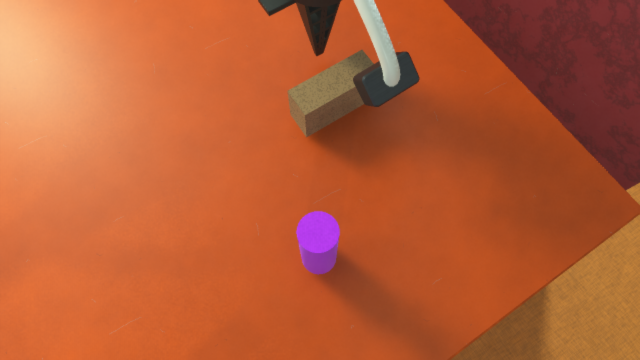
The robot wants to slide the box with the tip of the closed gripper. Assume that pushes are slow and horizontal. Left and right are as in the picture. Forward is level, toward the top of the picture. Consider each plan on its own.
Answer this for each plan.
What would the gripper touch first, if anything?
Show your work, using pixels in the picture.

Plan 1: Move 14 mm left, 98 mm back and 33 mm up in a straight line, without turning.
Path of the gripper's tip: (319, 53) to (304, 119)
Height above the table: 13 mm to 45 mm
After 52 mm, a finger hits the box at (318, 73).
Answer: The box

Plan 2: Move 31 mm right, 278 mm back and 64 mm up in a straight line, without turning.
Path of the gripper's tip: (319, 53) to (359, 312)
Height above the table: 13 mm to 77 mm
After 42 mm, a finger hits the box at (330, 66).
Answer: The box
